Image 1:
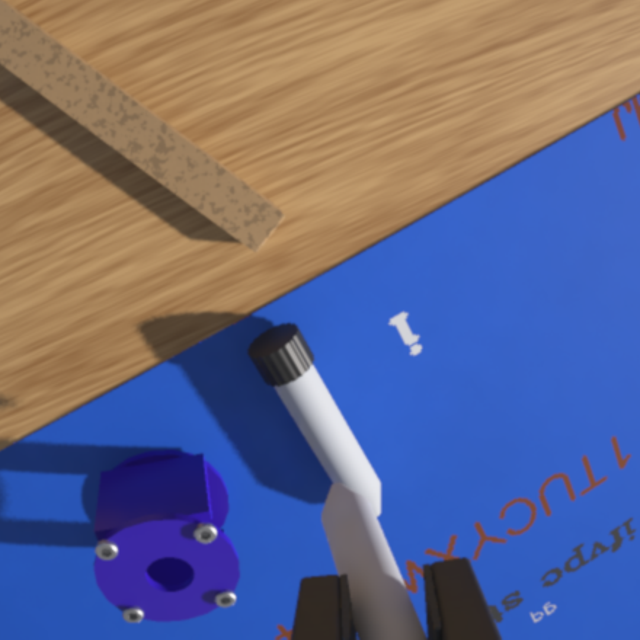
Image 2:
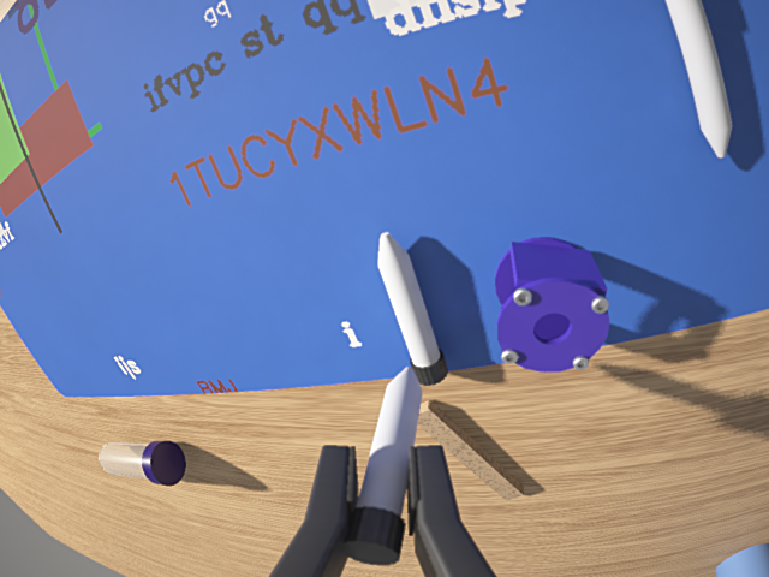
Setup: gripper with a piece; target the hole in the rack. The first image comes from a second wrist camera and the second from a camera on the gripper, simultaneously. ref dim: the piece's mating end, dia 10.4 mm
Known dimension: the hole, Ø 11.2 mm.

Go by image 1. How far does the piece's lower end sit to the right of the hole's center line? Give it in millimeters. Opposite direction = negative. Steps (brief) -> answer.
Tip at (337, 487), hole at (170, 574)
Gap along the axis ≈ 3.7 mm
Pushed straight in, it lands at (333, 477)
Its miss has a component of 179.5 px right
Scale that way ≈ 4.54 px/mm
Offset = 179.5 / 4.54 = 39.5 mm
So: 39.5

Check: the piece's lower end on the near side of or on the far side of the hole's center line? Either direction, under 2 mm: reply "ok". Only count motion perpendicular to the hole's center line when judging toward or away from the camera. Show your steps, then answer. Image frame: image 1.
Image 1: tip at (337, 487), hole at (170, 574)
Image 2: tip at (408, 370), hole at (552, 329)
Let g be the gap along the axis, d the offset away from image 1's camera, and s the offset to the right in image 1
s ≈ 39.6 mm
In image 1 it looks -17.0 mm out along the axis: 0.67 g + 0.73 d - 0.13 s = -17.0
In image 2 it looks 3.3 mm out along the axis: 0.61 g - 0.72 d - 0.33 s = 3.3
Solving: g = 3.7 mm, d = -19.6 mm
So: Near side

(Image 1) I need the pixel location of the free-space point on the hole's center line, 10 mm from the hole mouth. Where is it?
(171, 604)

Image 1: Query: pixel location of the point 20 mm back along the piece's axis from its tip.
(358, 547)

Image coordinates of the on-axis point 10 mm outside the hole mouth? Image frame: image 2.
(556, 351)

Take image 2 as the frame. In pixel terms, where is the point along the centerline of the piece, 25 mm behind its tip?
(395, 433)

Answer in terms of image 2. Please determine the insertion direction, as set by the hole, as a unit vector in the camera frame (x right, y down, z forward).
[0.20, -0.51, 0.84]

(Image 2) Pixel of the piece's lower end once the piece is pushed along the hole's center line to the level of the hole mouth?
(410, 362)
